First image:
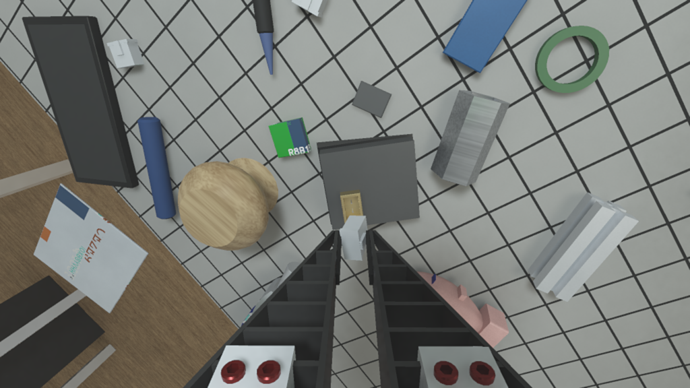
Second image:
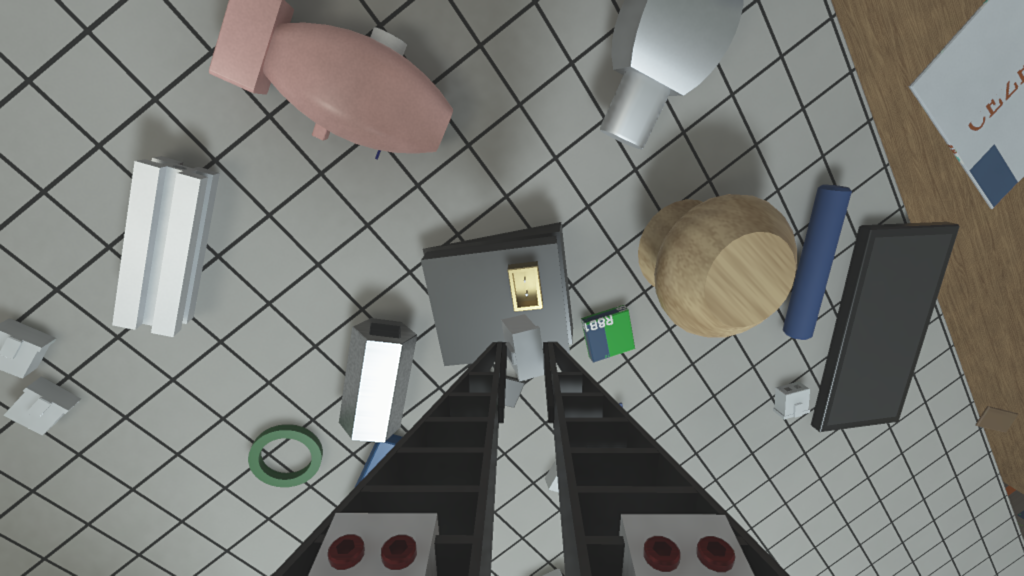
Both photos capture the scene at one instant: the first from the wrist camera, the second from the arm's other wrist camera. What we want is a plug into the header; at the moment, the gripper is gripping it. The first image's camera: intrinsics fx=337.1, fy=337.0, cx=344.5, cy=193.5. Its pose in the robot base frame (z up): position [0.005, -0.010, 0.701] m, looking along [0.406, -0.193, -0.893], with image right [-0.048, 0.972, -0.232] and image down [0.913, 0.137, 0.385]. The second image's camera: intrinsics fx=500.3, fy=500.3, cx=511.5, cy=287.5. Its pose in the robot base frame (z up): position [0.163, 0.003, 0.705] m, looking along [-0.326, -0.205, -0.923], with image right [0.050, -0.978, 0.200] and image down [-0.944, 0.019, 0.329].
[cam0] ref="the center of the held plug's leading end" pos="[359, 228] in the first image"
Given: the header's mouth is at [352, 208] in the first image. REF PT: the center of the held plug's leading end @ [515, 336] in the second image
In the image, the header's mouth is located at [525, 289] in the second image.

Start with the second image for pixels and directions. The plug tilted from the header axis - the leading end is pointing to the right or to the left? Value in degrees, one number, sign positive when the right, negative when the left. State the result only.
-17.9
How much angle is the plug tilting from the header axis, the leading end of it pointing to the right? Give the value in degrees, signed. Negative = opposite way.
-17.9
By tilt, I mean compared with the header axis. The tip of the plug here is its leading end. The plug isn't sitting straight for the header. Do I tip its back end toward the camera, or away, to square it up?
Away
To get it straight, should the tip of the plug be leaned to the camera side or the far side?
Lean it 7.0° to the camera side.
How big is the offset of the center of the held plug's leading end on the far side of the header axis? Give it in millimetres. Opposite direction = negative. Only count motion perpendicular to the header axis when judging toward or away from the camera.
+4
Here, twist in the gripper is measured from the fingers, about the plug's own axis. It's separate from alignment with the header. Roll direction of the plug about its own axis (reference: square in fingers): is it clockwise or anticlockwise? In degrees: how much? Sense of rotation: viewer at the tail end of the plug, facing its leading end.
7.8 degrees anticlockwise
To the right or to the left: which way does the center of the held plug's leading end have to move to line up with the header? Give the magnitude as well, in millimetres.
2 mm right
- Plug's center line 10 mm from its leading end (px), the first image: [354, 238]
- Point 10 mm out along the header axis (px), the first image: [353, 215]
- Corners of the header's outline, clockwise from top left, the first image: [343, 198], [357, 196], [361, 219], [346, 221]
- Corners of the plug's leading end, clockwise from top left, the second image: [500, 319], [524, 313], [530, 353], [507, 358]
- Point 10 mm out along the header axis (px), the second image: [524, 299]
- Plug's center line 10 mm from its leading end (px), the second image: [524, 347]
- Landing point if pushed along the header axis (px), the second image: [519, 298]
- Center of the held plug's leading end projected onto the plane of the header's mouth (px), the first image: [356, 202]
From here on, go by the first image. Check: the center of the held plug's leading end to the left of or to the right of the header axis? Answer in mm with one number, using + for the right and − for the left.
+3
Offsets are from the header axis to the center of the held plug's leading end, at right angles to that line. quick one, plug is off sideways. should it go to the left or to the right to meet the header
to the left
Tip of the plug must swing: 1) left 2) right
1
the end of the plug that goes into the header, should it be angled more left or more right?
left
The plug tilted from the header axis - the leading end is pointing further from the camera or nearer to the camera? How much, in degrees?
3.2 degrees nearer
